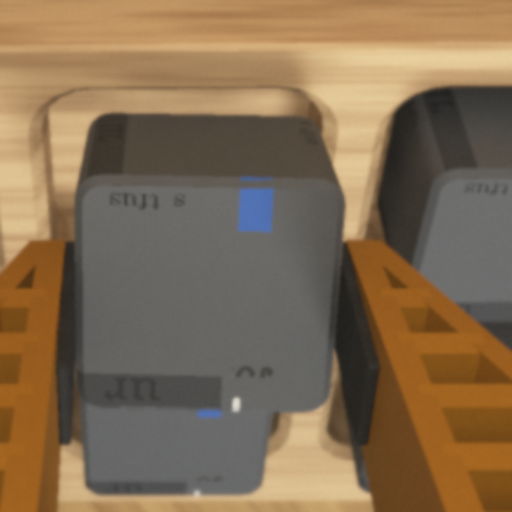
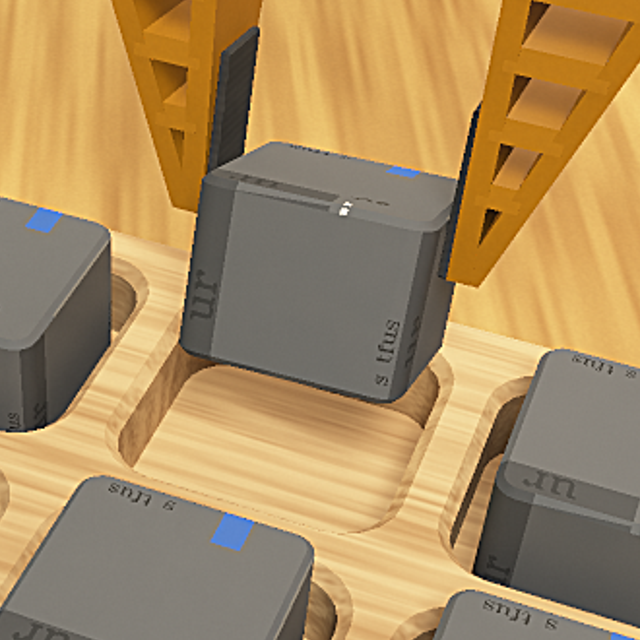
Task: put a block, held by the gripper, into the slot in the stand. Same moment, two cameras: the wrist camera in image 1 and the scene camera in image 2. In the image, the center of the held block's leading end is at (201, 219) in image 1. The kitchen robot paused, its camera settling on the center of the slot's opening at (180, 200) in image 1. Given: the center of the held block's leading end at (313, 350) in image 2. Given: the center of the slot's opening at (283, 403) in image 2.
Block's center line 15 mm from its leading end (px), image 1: (204, 267)
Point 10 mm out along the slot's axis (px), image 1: (183, 251)
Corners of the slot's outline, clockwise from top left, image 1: (38, 98), (330, 96), (301, 288), (53, 289)
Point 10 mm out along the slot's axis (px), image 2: (288, 350)
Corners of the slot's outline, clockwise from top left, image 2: (205, 289), (453, 357), (374, 536), (101, 452)
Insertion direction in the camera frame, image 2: [-0.03, 0.68, 0.74]
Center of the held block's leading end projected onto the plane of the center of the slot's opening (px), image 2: (308, 390)
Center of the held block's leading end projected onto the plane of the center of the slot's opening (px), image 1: (198, 180)
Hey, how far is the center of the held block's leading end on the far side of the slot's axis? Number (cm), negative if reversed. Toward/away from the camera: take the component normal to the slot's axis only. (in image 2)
+0.3
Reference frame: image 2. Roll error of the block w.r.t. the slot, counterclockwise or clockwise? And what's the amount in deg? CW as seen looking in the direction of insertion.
0 degrees
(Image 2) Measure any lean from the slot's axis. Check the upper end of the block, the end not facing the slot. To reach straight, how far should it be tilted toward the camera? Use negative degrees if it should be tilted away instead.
22°
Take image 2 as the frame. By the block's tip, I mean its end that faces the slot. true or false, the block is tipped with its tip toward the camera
true
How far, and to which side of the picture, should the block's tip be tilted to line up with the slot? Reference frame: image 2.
4° to the right
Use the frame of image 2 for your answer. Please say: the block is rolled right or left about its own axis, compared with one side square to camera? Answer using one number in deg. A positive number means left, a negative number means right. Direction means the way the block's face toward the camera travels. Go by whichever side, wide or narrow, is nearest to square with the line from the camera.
+13
